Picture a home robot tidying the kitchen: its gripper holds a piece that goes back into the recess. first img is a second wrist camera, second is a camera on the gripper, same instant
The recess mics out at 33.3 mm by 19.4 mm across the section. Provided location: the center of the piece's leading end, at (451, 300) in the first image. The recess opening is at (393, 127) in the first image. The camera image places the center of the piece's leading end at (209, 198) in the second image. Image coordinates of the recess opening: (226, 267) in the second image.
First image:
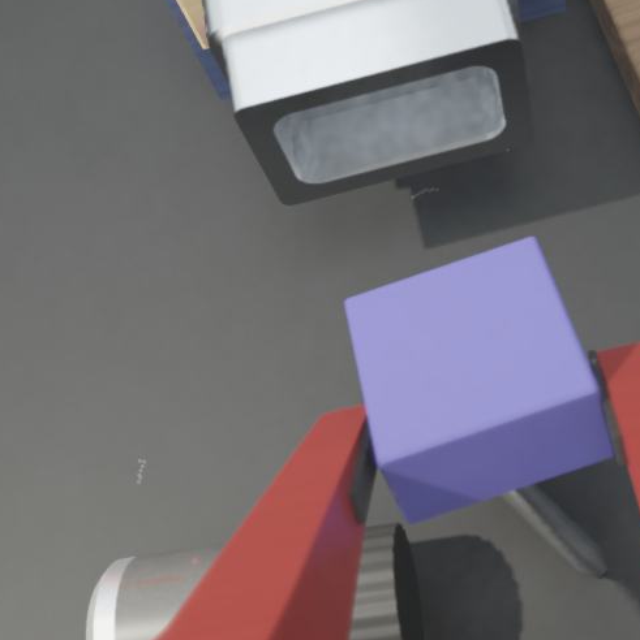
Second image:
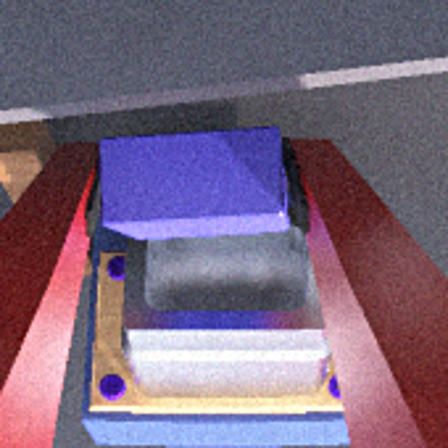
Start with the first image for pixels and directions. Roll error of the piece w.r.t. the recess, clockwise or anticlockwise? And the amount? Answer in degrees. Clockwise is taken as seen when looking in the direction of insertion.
Anticlockwise, 2°
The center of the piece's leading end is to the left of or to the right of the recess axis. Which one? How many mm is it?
Right, 2.5 mm
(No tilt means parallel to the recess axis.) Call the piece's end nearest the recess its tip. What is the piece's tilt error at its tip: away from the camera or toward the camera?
The tip is off by 21° away from the camera.
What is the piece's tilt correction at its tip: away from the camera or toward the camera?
The tip needs 21° toward the camera.
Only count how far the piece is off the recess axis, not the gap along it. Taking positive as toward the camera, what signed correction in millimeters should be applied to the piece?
+0.6 mm
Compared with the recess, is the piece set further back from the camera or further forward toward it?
Further back
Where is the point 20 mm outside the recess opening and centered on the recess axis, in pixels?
(419, 241)
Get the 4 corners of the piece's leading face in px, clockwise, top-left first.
(346, 299), (532, 236), (550, 300), (374, 360)
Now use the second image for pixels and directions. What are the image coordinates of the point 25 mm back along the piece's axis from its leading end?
(193, 180)
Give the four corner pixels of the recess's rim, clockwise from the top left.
(148, 226), (305, 224), (308, 310), (144, 311)
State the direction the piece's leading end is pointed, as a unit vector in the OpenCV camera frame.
[0.12, 0.23, 0.96]
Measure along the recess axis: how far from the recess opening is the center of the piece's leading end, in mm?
29.9 mm
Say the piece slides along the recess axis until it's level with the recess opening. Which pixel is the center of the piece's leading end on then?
(214, 264)
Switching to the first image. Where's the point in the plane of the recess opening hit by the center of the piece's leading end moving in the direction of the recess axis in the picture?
(409, 126)
